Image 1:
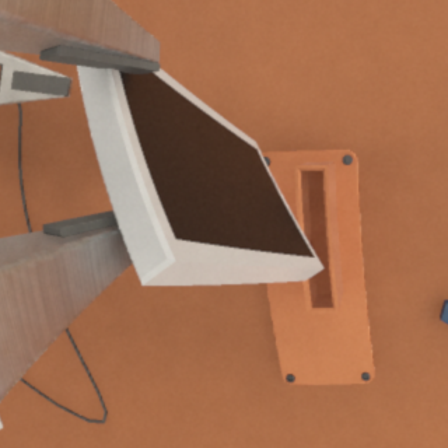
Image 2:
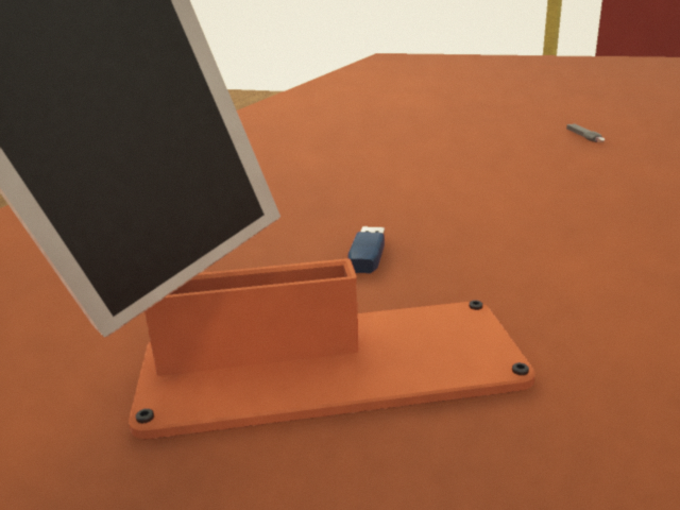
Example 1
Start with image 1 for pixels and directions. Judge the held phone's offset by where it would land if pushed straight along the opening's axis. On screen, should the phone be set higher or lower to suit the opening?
lower
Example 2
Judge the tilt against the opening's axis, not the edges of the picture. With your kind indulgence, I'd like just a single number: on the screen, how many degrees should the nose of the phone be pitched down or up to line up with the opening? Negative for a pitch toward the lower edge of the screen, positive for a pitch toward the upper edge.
+16°
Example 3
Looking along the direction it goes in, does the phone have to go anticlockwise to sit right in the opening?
No
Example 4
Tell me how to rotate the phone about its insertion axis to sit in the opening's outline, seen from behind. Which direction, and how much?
Clockwise, 31 degrees
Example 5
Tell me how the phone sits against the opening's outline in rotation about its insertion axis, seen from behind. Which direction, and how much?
Counterclockwise, 31 degrees
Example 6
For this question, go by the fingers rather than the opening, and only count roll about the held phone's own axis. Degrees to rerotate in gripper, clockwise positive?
+32°
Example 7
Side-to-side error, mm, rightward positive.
-14.7 mm
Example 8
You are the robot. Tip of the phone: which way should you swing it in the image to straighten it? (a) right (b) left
b
